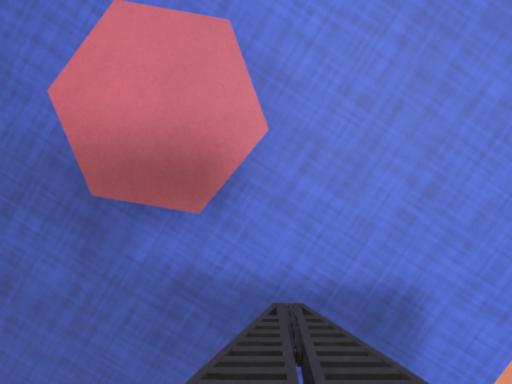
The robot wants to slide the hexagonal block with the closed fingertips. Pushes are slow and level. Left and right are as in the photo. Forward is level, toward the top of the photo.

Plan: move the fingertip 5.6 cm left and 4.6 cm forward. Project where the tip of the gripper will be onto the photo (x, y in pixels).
[116, 174]

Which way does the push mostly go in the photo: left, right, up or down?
left

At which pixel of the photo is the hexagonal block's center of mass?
[166, 112]

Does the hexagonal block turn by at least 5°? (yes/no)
yes

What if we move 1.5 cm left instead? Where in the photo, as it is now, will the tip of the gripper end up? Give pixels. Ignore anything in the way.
[244, 309]
